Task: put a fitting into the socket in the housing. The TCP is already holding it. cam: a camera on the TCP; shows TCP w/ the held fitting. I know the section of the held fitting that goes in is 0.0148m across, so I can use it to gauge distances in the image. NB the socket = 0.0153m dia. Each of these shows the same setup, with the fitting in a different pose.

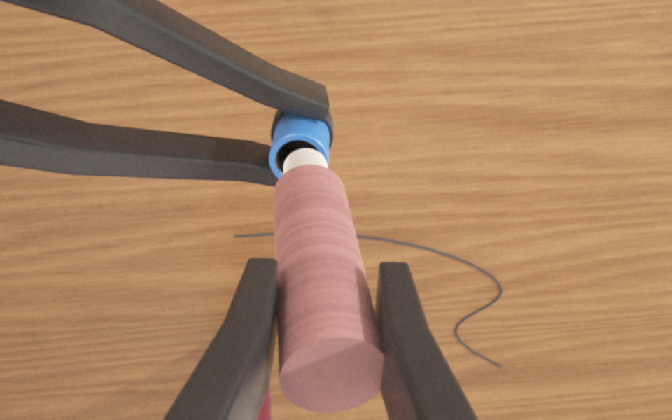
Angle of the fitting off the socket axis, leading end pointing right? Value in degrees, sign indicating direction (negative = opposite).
-7

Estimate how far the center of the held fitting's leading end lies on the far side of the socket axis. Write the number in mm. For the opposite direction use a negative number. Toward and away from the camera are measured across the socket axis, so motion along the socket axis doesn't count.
-2

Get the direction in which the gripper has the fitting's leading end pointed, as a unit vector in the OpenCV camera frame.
[-0.11, -0.54, 0.84]

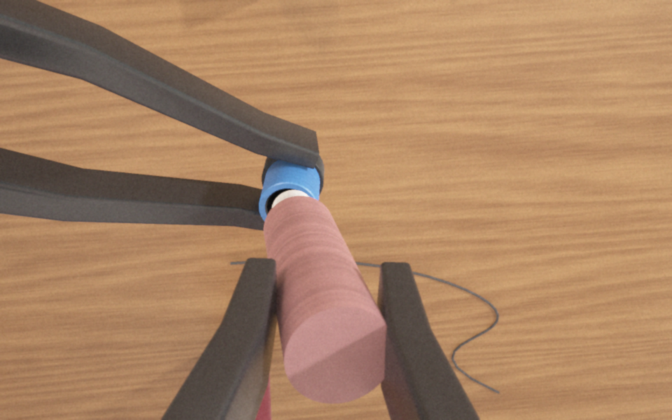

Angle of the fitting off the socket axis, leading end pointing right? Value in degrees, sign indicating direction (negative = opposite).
-8

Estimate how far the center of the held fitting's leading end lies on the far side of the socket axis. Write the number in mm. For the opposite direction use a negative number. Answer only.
-1

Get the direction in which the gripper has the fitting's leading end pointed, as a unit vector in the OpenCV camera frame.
[-0.18, -0.32, 0.93]

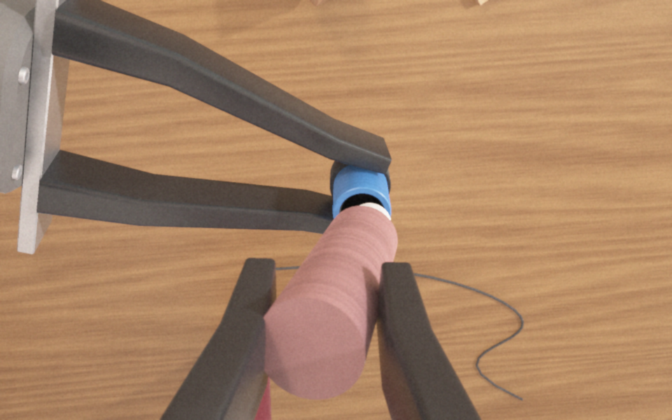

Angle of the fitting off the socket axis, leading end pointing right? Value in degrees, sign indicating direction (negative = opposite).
9

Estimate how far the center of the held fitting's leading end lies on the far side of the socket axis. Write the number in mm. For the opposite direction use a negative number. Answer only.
1

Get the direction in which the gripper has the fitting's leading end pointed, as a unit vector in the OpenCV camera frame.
[0.19, -0.26, 0.95]

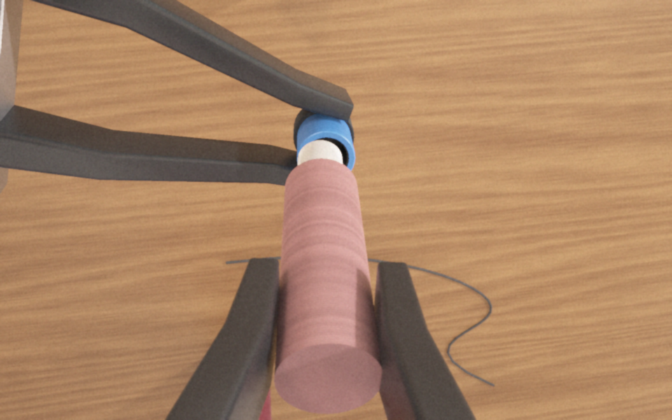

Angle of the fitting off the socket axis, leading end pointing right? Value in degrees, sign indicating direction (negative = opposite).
1

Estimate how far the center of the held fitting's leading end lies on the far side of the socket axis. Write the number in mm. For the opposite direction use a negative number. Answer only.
-5

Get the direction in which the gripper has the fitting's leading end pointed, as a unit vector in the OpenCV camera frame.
[-0.04, -0.58, 0.82]

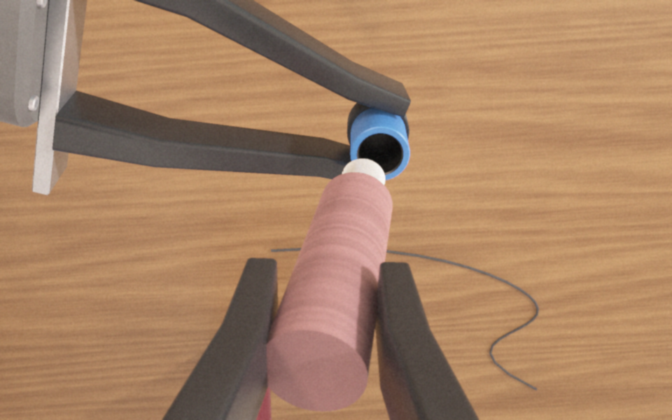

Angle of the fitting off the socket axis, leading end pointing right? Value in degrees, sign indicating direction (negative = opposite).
7

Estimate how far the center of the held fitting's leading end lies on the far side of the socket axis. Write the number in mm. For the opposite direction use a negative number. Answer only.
4

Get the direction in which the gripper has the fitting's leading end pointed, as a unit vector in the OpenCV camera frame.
[0.16, -0.48, 0.86]

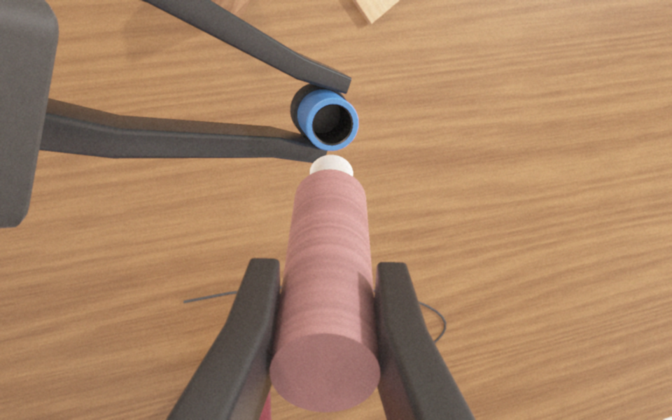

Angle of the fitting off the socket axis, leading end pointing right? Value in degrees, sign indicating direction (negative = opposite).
14

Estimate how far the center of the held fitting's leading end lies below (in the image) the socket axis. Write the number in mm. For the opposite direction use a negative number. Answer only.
10

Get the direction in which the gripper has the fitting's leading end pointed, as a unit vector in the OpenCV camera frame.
[0.01, -0.50, 0.86]

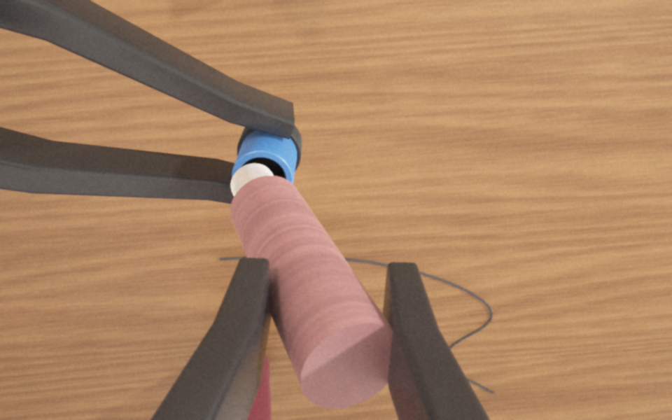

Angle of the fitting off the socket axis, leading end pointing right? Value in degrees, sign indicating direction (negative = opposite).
-19

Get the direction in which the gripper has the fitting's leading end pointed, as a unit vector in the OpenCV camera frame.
[-0.35, -0.45, 0.82]
